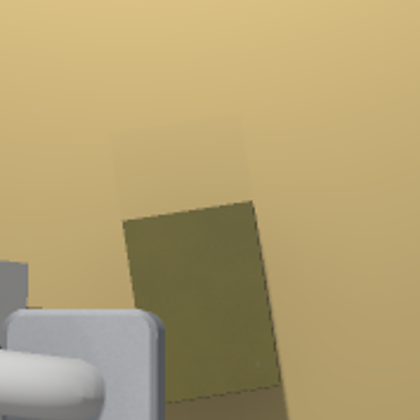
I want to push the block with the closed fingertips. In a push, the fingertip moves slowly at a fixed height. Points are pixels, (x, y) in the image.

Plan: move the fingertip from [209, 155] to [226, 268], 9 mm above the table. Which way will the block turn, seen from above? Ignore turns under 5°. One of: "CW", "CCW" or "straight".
CW
